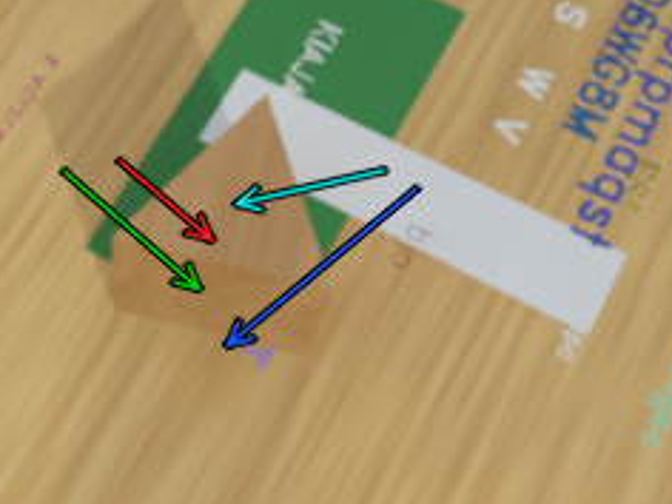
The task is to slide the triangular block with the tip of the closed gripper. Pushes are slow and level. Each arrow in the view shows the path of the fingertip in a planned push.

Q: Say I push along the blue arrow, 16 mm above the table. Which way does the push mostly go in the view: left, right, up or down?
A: left

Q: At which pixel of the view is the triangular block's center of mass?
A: (230, 244)

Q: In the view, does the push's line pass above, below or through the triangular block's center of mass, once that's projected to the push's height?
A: Below it

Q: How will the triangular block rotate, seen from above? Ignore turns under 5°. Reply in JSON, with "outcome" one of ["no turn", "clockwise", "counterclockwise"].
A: {"outcome": "clockwise"}
